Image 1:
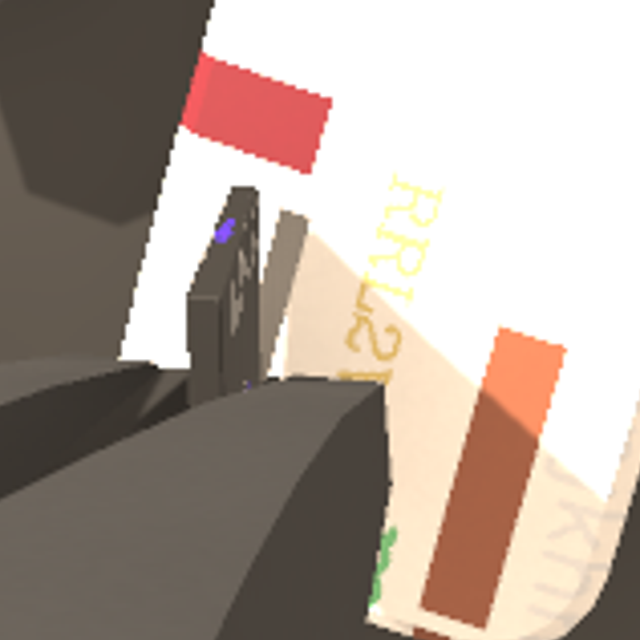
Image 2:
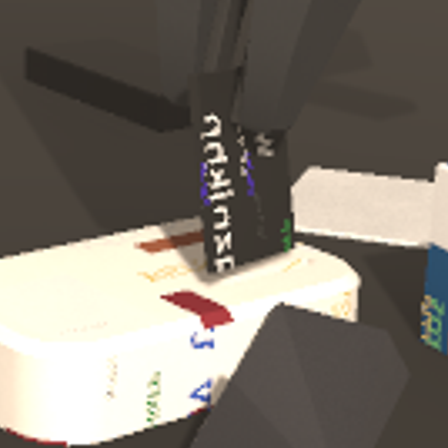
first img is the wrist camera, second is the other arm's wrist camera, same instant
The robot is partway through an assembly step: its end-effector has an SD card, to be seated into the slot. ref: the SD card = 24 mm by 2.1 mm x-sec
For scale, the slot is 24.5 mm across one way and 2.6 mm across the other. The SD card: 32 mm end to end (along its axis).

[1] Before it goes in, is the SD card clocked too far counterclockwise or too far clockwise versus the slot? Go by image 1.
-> counterclockwise

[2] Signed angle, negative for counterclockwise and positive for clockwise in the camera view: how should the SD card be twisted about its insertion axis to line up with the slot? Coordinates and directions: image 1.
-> 15°

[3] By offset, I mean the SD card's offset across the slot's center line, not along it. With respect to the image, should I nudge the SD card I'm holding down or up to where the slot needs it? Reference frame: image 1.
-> down

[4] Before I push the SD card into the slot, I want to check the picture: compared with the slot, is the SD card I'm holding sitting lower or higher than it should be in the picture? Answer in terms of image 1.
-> higher

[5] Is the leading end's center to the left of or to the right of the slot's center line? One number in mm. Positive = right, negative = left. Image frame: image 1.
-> 0

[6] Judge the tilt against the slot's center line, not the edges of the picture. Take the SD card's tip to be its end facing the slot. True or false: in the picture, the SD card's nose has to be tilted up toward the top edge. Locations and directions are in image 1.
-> False

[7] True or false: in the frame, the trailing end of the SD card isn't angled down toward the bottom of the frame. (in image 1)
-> False

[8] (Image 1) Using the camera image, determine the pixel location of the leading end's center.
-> x=246, y=341

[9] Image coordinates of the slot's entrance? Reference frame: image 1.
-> x=255, y=360

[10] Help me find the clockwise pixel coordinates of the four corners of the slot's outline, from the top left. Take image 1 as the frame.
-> x=280, y=206, x=311, y=217, x=235, y=508, x=205, y=497

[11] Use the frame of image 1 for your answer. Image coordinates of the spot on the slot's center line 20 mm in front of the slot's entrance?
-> x=172, y=422

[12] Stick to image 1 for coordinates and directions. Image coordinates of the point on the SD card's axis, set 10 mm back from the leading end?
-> x=237, y=381

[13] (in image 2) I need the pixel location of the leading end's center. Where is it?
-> x=253, y=260

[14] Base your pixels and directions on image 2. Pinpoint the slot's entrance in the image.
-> x=259, y=272

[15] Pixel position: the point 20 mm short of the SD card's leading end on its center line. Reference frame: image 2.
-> x=241, y=141

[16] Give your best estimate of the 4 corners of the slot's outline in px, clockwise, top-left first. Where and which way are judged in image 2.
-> x=198, y=284, x=307, y=257, x=317, y=261, x=208, y=289

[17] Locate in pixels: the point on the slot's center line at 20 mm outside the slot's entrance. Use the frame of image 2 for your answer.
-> x=265, y=158

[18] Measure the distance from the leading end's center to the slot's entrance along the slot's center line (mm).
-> 3 mm

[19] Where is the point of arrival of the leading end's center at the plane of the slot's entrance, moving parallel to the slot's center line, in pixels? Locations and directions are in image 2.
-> x=252, y=275

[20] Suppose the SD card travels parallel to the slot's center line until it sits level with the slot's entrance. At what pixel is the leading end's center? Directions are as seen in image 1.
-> x=256, y=335

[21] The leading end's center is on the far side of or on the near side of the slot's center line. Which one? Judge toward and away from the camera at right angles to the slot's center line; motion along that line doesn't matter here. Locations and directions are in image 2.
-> Near side
